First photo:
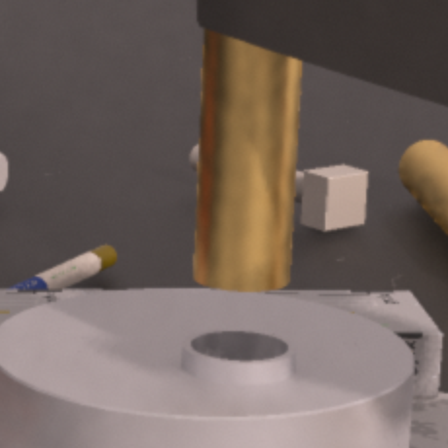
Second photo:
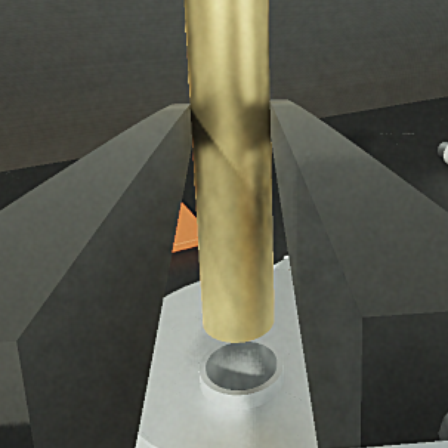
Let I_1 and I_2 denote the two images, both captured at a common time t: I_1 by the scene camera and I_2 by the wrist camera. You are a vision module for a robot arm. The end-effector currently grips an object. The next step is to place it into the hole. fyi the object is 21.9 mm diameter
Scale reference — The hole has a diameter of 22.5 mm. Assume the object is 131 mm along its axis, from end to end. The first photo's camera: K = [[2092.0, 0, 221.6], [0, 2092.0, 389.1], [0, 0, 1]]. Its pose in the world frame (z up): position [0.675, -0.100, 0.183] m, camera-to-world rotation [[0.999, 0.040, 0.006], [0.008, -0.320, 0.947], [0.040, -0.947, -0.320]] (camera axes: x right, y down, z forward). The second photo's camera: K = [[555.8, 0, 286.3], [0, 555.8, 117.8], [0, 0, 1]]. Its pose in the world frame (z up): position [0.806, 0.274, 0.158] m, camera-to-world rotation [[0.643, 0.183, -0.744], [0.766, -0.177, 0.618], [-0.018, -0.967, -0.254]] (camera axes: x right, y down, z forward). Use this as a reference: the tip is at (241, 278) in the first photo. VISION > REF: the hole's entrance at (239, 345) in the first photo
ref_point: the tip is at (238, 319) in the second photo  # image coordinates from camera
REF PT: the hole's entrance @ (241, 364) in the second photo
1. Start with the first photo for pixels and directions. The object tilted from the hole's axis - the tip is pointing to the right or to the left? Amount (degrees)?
0.3 deg left

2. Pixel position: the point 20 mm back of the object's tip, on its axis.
(245, 192)

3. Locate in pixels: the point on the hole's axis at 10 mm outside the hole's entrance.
(241, 303)

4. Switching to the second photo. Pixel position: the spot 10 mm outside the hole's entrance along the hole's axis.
(240, 336)

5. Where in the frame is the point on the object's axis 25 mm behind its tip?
(235, 245)

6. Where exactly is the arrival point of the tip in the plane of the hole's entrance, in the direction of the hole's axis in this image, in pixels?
(240, 364)

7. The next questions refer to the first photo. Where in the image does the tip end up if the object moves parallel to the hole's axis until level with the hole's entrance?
(238, 345)
